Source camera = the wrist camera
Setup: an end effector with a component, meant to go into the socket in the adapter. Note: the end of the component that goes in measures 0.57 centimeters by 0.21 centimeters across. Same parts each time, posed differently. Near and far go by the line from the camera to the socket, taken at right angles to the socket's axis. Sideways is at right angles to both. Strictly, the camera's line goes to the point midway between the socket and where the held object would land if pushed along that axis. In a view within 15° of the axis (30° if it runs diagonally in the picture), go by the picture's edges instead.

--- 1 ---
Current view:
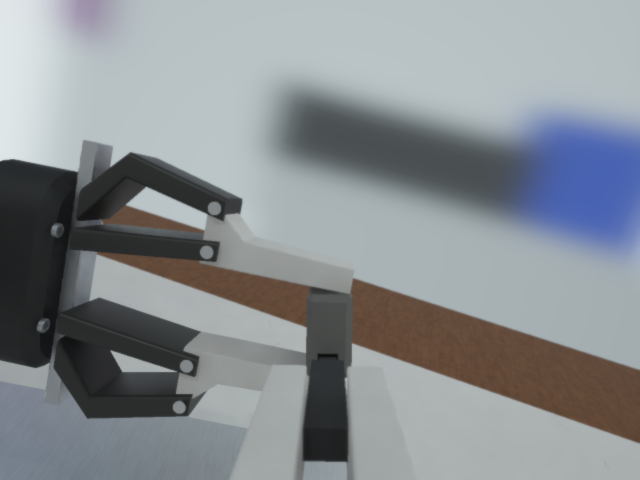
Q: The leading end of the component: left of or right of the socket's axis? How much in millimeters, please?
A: 0 mm

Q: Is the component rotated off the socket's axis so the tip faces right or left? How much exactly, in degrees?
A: 0°
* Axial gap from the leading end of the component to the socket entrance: 2 mm

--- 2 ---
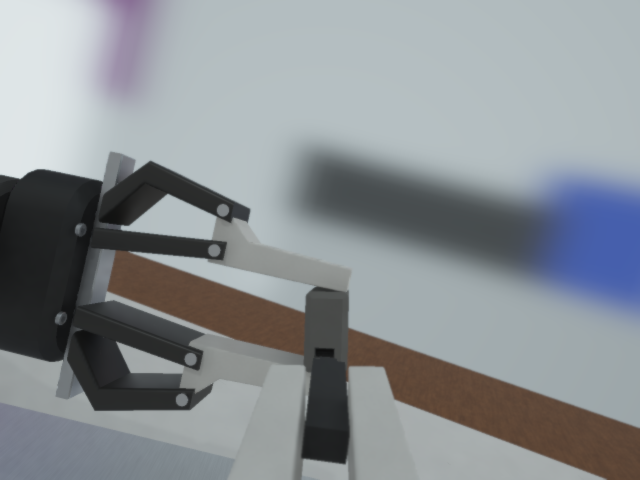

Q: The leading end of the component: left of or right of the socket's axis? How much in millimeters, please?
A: 2 mm right

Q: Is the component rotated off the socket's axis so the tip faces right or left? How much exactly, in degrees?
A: 2° left

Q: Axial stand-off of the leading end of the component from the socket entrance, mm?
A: Hard to tell from nearly end-on: probably 4 to 22 mm. A side view would settle it.

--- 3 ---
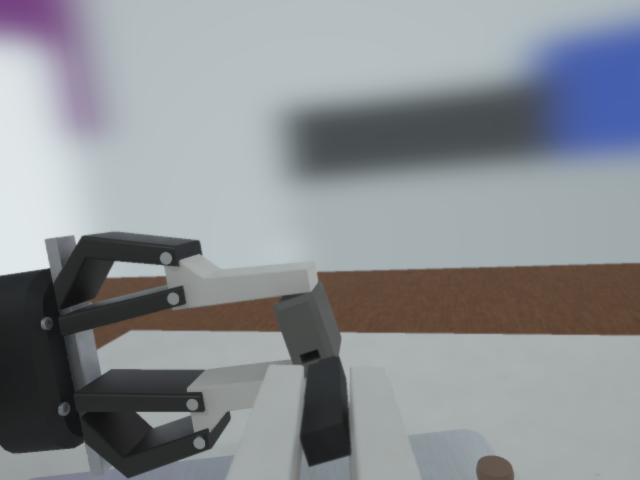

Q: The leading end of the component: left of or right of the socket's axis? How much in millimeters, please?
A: 6 mm right

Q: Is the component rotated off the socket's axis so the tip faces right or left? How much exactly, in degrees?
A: 4° left
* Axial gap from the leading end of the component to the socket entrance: 10 mm

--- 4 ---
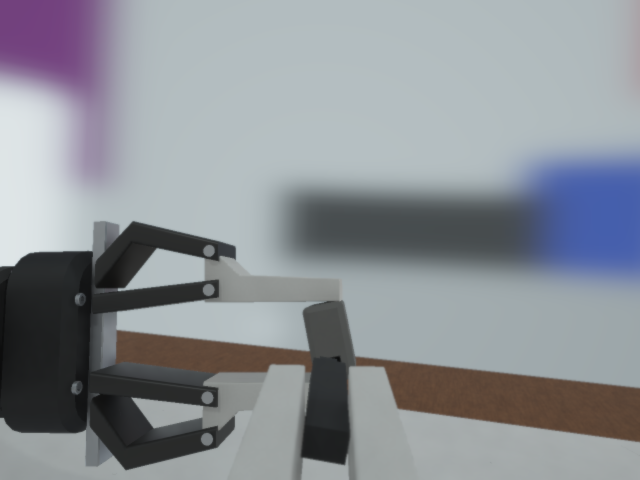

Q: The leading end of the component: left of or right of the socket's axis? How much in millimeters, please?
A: 1 mm left

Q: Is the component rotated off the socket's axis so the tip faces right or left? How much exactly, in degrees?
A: 2° left

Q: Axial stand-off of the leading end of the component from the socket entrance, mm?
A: Hard to tell from nearly end-on: probably 11 to 30 mm. A side view would settle it.

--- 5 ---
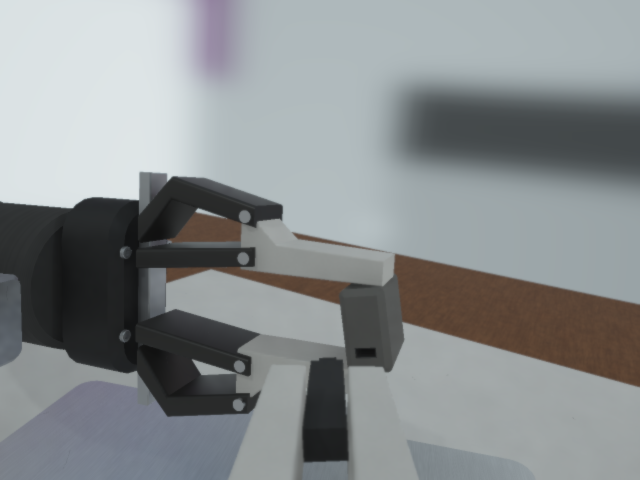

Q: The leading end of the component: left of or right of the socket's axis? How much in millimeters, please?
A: 12 mm left

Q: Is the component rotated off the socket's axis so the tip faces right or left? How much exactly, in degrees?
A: 16° left
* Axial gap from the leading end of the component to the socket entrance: 4 mm

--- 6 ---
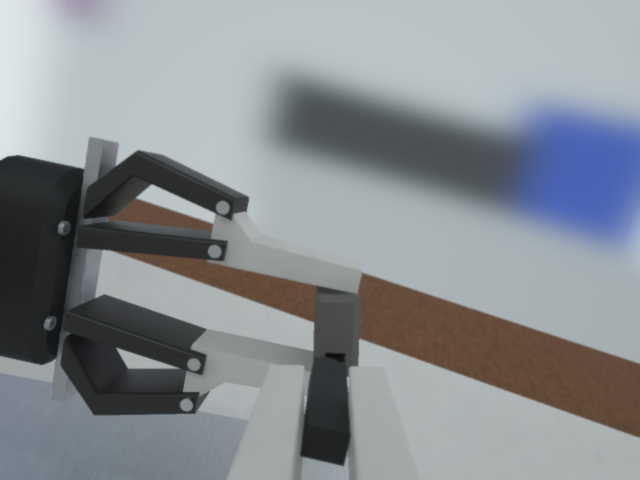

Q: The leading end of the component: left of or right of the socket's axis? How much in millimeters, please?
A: 2 mm left

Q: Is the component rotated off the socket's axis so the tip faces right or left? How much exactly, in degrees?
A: 1° right
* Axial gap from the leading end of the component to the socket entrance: 3 mm

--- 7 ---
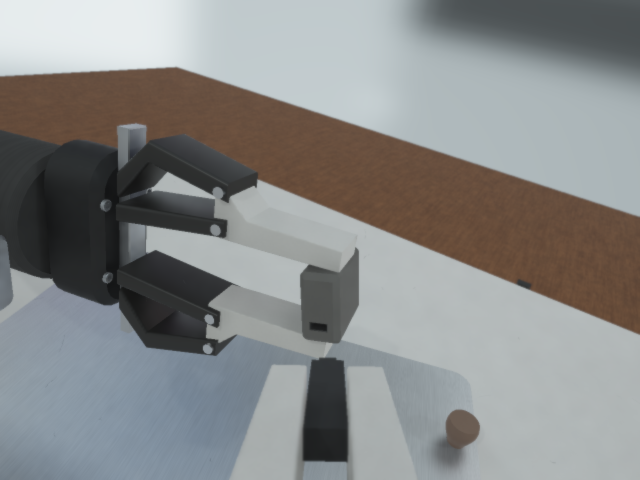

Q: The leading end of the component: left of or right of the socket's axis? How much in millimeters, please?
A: 9 mm right

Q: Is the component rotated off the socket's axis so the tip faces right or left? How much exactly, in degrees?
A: 8° left
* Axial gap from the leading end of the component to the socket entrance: 21 mm

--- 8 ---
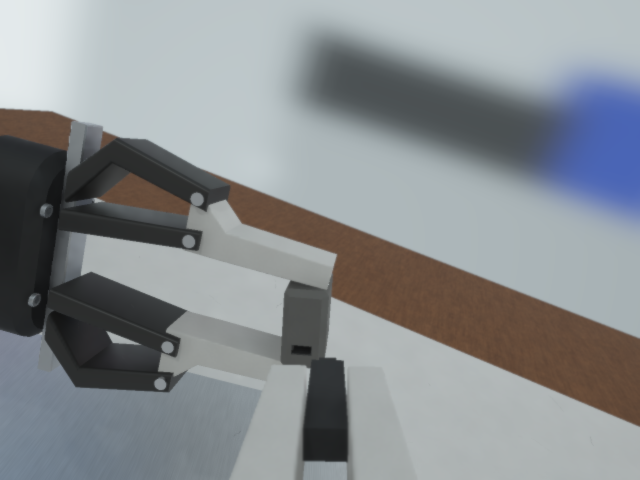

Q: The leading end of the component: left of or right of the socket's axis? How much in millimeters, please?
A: 9 mm right

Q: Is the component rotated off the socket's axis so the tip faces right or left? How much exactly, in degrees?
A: 1° left
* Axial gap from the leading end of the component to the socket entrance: 7 mm
